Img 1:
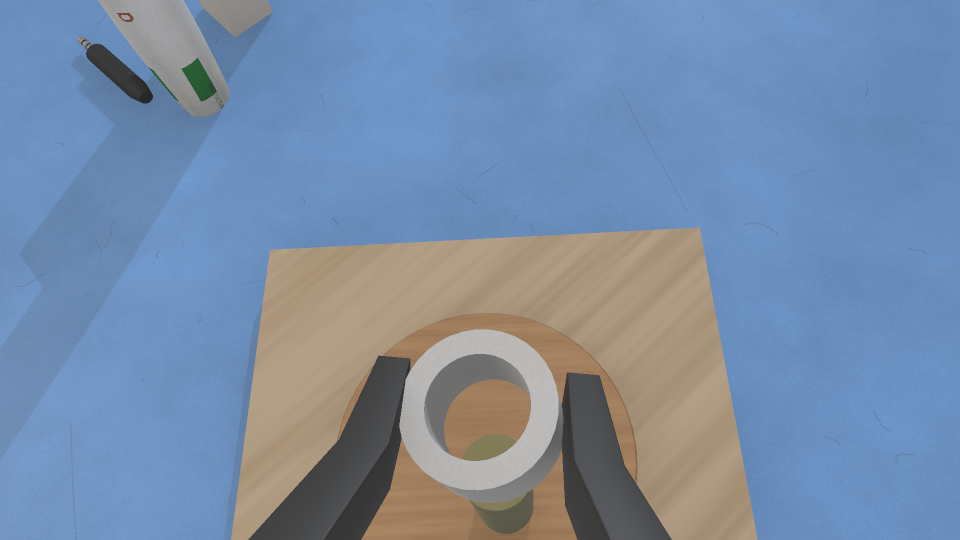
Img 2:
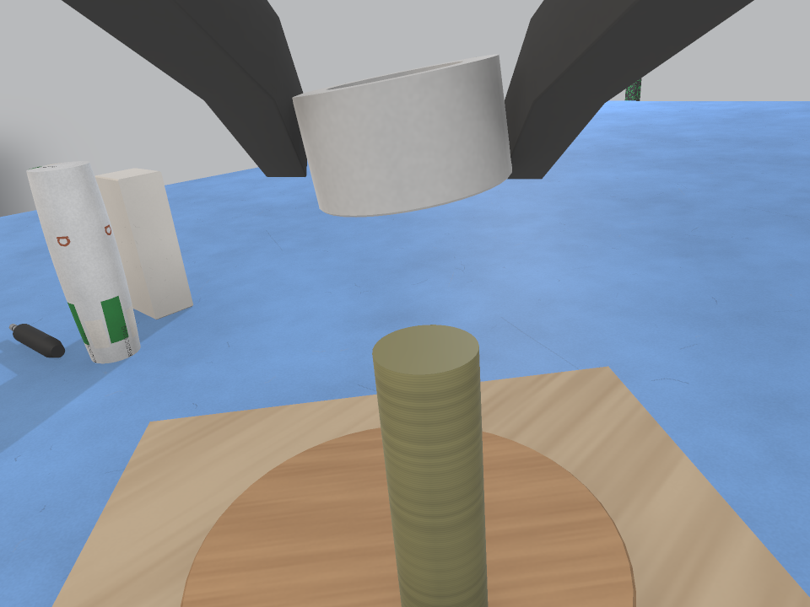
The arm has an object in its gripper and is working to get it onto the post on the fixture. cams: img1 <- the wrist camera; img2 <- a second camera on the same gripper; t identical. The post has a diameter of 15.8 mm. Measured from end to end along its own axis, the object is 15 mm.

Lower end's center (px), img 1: (491, 426)
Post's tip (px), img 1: (495, 471)
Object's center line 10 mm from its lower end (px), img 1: (481, 412)
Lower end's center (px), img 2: (414, 187)
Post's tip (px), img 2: (425, 347)
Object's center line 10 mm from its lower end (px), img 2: (401, 113)
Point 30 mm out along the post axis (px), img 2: (409, 139)
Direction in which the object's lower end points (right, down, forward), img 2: [0.19, 0.90, 0.39]
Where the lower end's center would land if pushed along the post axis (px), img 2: (425, 334)
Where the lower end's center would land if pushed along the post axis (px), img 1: (497, 451)
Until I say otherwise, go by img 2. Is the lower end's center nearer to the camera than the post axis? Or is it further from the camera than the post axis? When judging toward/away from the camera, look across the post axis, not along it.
Further
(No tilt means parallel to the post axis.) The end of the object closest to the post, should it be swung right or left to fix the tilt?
It should be swung left.
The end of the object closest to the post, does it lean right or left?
It leans right.
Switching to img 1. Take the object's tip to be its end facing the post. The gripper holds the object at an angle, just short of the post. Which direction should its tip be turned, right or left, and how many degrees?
Left, 6 degrees
